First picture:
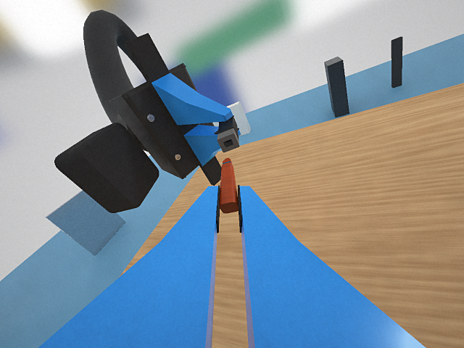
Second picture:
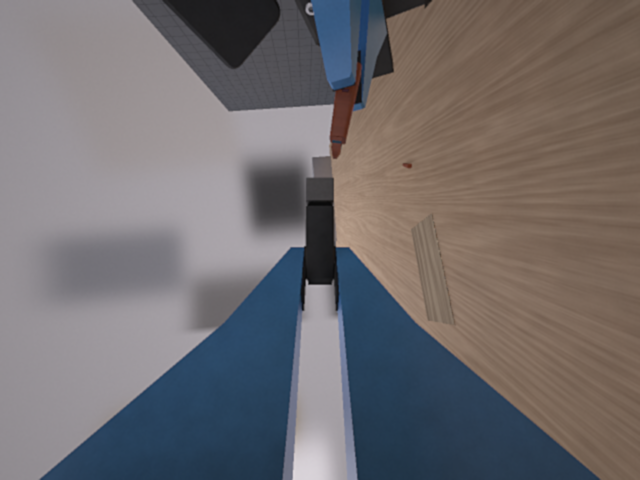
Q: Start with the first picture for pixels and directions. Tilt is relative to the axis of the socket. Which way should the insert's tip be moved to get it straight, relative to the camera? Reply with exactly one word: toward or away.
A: away
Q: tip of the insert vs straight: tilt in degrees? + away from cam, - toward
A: -10°
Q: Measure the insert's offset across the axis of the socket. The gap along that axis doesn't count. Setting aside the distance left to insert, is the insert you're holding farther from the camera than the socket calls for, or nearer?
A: Farther
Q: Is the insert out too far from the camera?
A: Yes
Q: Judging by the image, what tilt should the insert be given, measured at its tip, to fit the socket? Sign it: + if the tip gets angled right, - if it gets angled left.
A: 2°
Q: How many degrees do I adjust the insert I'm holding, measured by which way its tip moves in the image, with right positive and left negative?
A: 2°
